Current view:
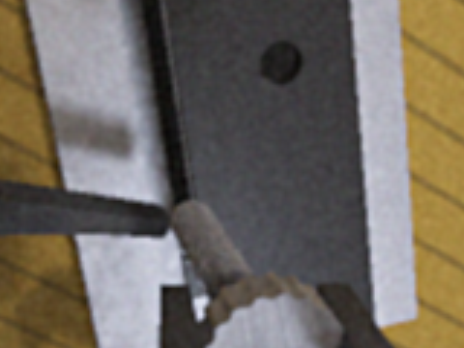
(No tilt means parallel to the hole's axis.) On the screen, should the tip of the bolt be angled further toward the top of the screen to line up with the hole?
Yes
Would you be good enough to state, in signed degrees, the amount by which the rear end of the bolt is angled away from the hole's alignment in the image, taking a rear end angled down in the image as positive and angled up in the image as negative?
-1.6°
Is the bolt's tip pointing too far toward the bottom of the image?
Yes
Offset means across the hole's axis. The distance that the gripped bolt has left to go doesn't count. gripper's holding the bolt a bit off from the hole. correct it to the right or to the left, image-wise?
to the right
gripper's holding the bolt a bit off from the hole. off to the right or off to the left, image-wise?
to the left
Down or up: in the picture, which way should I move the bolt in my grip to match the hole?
up
